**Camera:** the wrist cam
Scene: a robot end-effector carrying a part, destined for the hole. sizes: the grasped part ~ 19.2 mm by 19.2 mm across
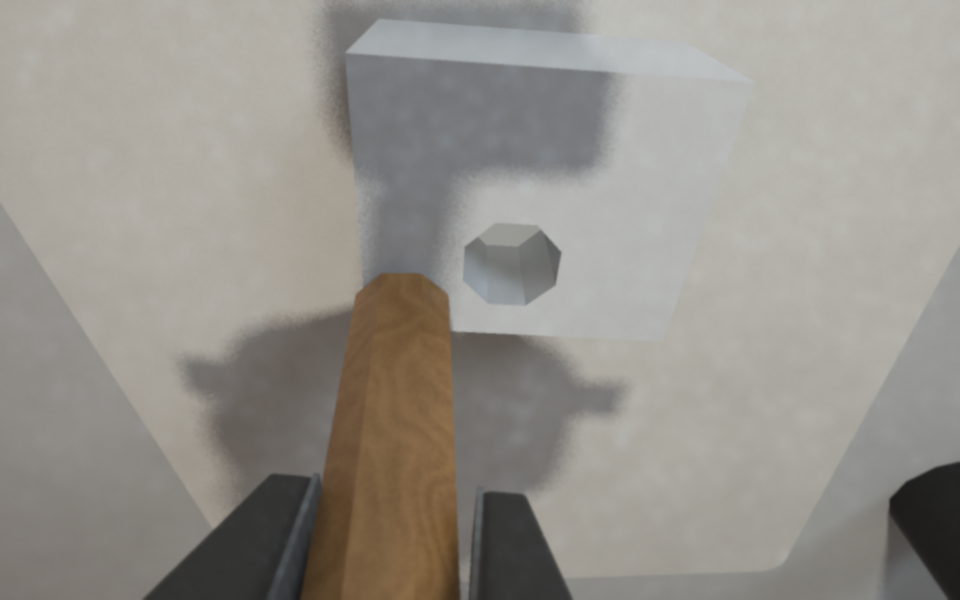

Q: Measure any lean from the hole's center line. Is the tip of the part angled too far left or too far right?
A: Too far left
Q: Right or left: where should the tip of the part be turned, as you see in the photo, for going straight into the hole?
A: right
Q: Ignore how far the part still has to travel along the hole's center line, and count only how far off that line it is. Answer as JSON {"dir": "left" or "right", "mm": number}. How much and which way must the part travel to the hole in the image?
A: {"dir": "right", "mm": 22}
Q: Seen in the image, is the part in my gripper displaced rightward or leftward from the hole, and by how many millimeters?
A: Leftward, 22 mm
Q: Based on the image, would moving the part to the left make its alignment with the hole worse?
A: Yes
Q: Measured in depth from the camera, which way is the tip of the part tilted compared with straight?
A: Toward the camera
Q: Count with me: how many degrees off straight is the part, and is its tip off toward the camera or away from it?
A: 3 degrees, toward the camera.
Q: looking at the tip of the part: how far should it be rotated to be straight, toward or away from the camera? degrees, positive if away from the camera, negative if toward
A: +3°
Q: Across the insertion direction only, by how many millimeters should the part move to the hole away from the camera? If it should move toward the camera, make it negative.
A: -12 mm
